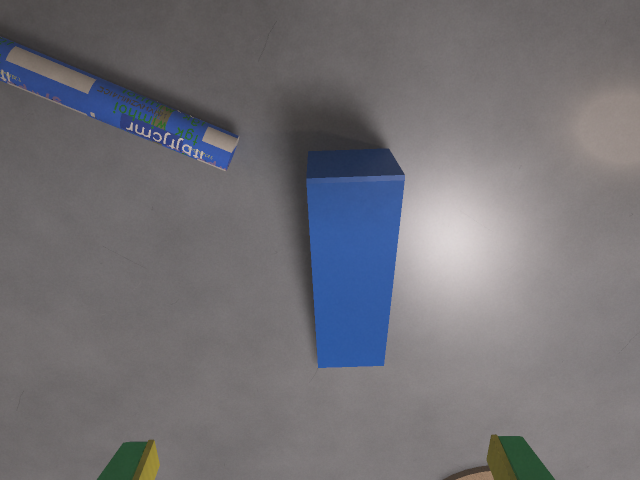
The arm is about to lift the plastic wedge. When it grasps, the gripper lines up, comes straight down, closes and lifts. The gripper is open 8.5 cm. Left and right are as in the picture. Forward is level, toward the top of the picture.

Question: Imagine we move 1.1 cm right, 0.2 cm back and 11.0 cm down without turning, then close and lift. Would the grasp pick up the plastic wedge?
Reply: Yes

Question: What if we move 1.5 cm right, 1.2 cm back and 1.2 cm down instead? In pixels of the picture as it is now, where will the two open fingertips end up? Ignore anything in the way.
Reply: (228, 446) and (519, 442)

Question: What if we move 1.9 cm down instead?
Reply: (178, 397) and (466, 393)

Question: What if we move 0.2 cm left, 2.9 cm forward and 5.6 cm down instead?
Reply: (191, 253) and (440, 249)

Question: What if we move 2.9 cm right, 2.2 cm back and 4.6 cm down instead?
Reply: (284, 389) and (515, 386)

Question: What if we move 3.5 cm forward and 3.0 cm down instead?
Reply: (173, 275) and (470, 270)

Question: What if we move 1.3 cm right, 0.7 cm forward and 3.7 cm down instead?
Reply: (231, 342) and (494, 338)
